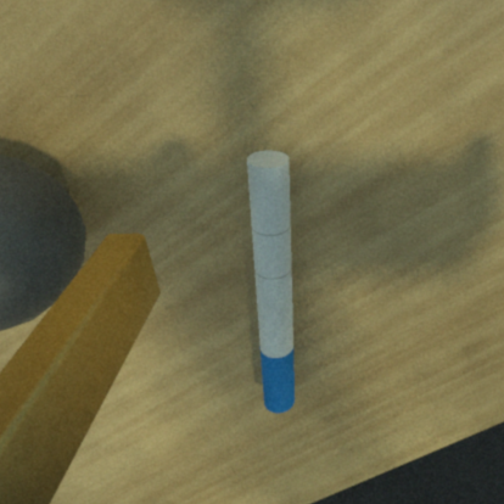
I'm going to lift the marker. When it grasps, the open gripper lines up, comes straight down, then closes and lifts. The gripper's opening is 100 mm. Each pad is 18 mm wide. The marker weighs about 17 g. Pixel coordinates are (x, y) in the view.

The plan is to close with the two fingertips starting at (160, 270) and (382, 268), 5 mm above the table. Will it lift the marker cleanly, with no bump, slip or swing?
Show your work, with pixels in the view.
Way in: clear.
The fingers overlap it by 11 mm from their tips.
Width at the pads: 16 mm
Once gripped, the pads press on it head-on.
Weight: about 17 g
Center of mass: (274, 299), 15 mm horizontally from the middle of where it's gripped
The pads can hold that.
Answer: Yes
